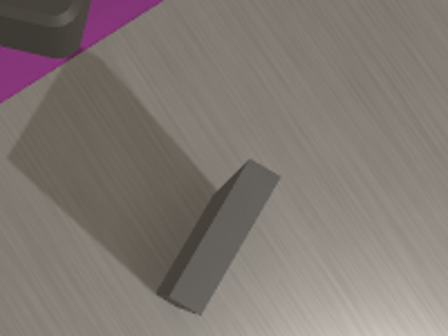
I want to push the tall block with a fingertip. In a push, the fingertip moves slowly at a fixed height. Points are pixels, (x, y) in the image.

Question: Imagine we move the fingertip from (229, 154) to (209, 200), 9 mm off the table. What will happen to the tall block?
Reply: It slides along with almost no turn.
